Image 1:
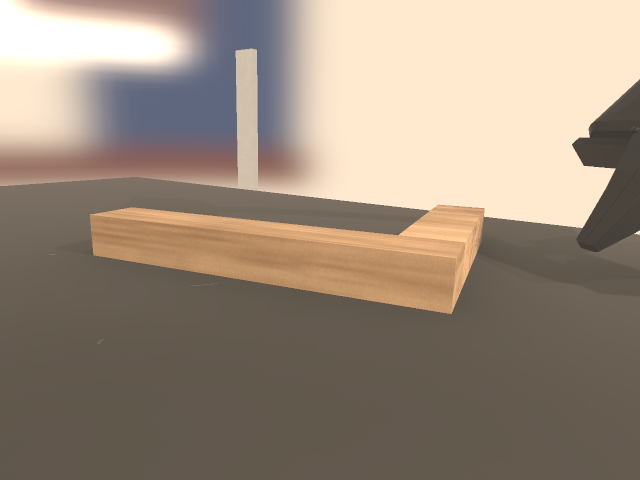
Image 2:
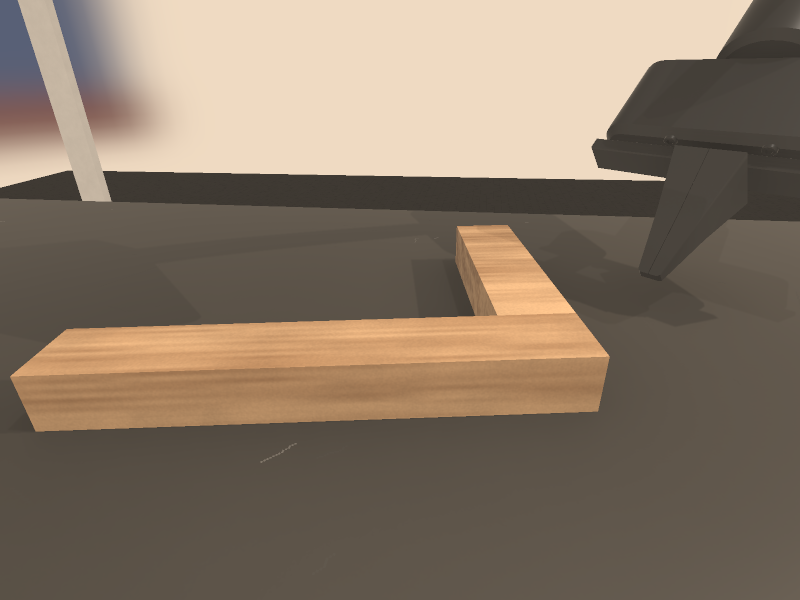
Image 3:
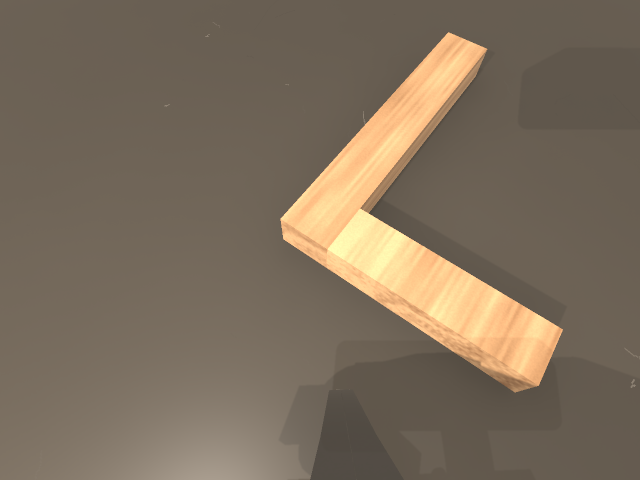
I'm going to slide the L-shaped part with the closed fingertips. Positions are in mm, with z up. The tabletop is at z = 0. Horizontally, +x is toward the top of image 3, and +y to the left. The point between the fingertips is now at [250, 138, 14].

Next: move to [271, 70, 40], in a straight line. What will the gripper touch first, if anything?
Nothing

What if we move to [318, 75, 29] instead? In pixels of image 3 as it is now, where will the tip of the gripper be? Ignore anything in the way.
[495, 208]
